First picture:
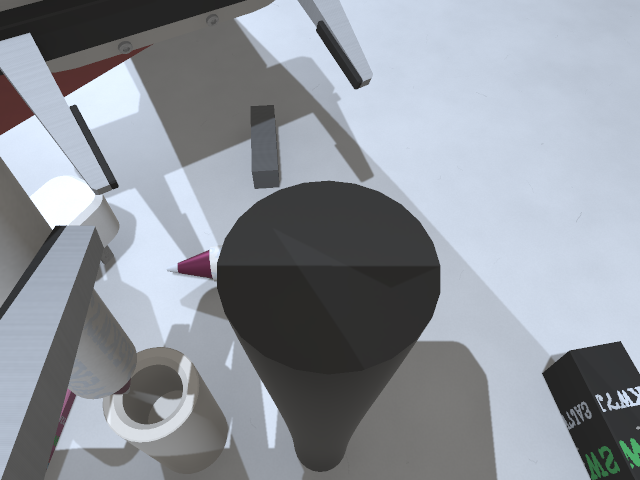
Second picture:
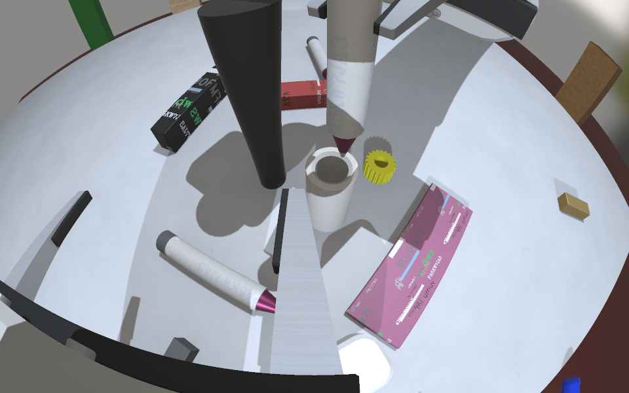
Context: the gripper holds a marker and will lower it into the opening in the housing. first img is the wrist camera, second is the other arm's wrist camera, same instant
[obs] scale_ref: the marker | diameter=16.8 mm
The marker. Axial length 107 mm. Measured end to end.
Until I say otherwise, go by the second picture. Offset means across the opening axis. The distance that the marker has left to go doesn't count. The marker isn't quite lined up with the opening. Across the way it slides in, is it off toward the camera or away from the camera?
away
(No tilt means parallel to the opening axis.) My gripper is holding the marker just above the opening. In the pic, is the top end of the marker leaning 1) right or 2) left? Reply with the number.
2
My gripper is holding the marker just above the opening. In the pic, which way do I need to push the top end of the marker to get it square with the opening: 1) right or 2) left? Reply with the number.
1
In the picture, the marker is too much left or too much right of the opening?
Too much right
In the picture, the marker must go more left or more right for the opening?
More left
